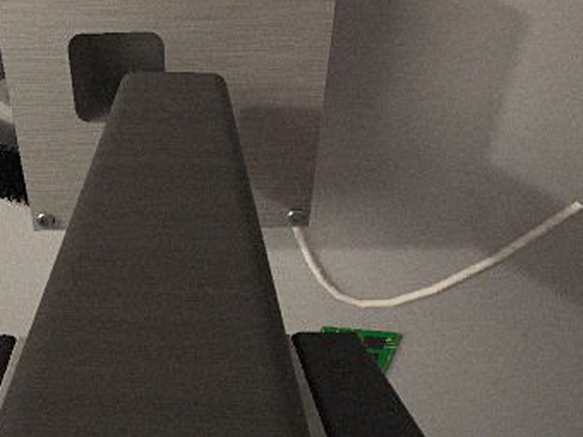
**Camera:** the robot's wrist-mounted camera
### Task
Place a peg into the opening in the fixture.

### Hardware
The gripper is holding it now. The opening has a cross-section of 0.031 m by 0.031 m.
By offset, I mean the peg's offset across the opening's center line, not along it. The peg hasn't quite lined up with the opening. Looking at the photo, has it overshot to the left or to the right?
It has overshot to the right.

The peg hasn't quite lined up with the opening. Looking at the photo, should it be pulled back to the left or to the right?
It should be pulled back to the left.

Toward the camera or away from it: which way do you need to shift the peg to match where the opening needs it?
Toward

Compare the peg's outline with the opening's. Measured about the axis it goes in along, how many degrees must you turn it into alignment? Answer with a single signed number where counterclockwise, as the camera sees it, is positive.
+2 degrees

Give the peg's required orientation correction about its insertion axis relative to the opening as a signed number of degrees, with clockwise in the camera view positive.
-2°
